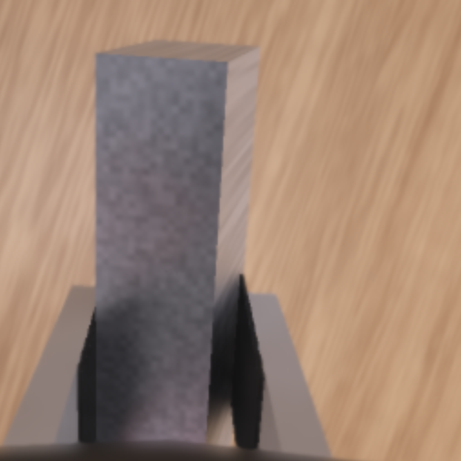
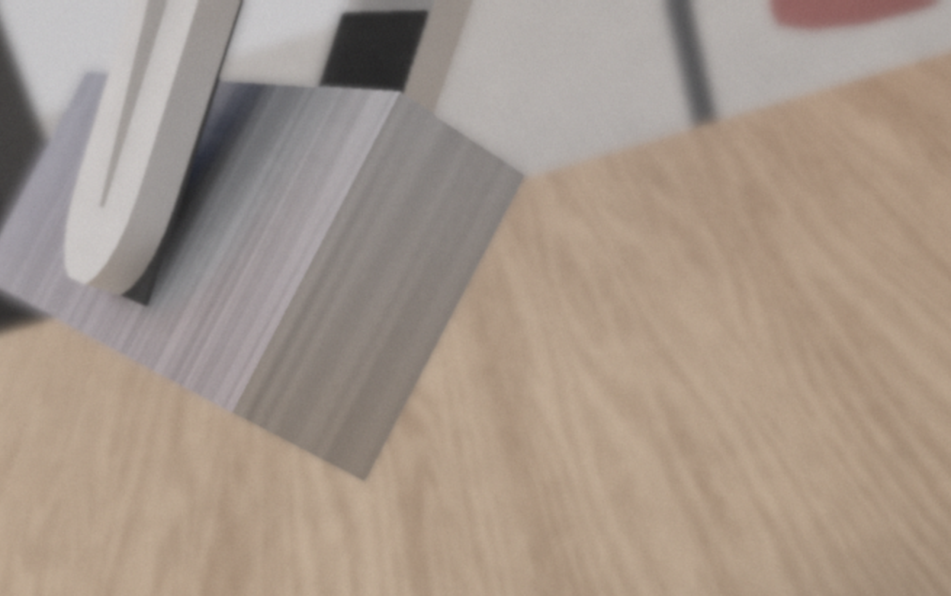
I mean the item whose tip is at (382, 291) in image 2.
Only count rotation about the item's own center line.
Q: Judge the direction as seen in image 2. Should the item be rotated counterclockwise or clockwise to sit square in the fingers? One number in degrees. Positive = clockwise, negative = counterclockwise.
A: -11
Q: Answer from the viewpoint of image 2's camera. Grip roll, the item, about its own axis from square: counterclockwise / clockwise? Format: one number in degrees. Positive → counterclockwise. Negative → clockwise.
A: -11
